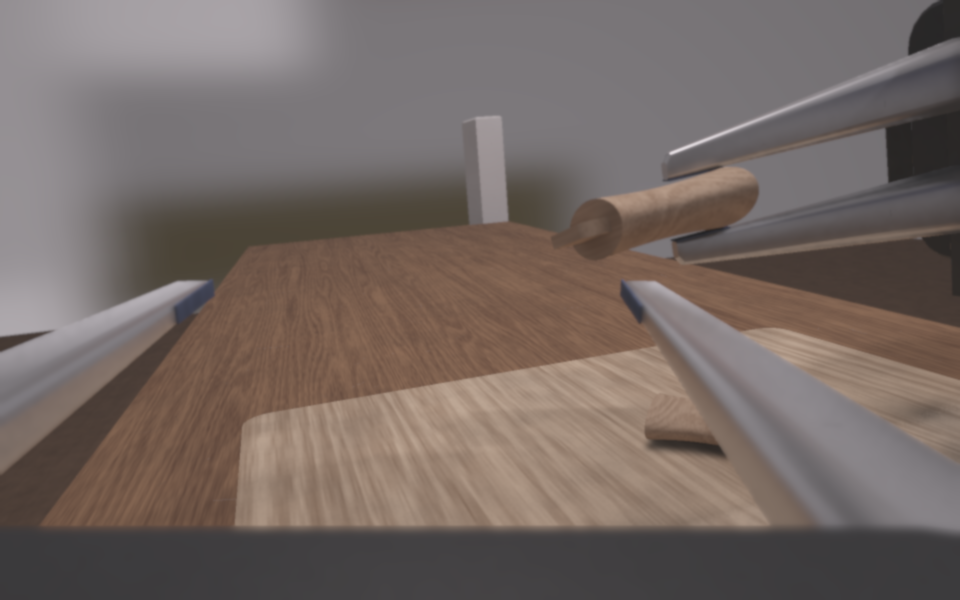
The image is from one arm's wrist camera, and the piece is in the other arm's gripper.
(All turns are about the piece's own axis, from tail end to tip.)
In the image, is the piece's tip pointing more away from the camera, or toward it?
toward
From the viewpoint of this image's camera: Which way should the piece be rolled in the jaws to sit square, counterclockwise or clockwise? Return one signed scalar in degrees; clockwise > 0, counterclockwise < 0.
14.3
